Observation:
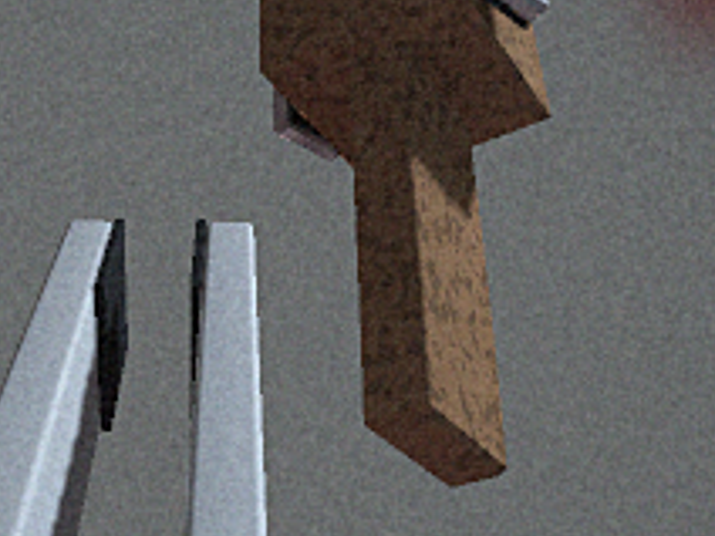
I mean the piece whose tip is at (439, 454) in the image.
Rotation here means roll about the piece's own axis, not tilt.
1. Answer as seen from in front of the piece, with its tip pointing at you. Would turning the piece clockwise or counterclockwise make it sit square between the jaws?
Counterclockwise
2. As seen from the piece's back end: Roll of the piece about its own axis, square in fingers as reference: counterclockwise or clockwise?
Counterclockwise
